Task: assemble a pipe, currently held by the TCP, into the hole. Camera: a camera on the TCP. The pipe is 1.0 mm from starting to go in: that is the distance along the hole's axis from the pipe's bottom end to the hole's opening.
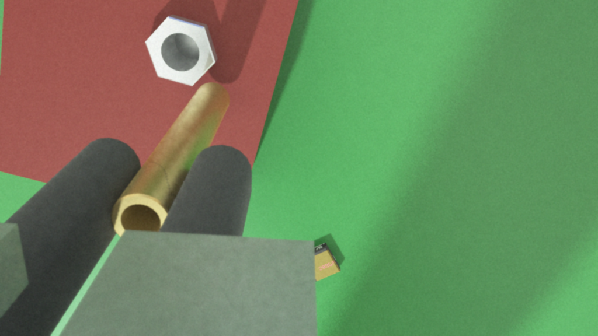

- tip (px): (212, 99)
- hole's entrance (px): (180, 52)
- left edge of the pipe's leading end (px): (195, 98)
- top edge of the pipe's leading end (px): (211, 82)
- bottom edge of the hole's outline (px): (181, 71)
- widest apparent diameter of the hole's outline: 40 px
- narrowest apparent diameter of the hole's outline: 36 px
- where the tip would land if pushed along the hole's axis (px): (213, 98)

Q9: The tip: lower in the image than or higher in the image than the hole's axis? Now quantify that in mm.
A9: 14 mm lower
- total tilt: 0 deg
